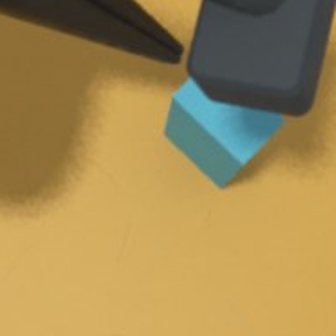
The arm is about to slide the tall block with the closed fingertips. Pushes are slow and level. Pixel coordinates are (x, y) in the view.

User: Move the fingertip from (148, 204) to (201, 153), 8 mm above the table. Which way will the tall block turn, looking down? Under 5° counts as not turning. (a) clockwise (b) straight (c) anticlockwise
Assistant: b
